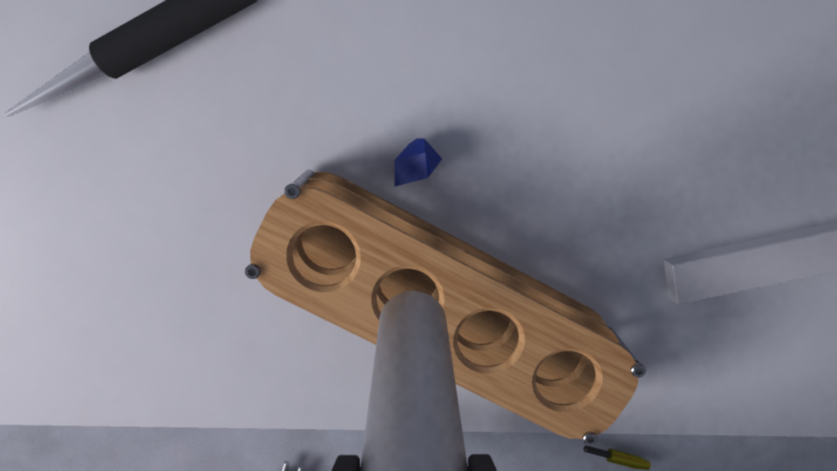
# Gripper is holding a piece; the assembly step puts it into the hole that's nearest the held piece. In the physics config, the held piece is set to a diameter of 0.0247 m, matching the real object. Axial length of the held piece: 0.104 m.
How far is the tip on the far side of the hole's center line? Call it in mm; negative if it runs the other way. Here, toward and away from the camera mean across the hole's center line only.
-3
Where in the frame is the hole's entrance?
[407, 300]
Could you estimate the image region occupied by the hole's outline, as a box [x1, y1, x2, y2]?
[376, 270, 439, 329]
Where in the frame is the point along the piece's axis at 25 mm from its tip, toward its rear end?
[413, 351]
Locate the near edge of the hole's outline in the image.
[407, 269]
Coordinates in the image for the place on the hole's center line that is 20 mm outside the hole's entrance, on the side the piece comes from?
[407, 319]
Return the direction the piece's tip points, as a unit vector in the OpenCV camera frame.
[0.00, -0.25, 0.97]
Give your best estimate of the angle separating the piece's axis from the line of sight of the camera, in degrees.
24°
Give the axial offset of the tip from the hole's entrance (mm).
28 mm
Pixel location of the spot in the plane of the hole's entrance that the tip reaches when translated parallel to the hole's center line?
[412, 293]
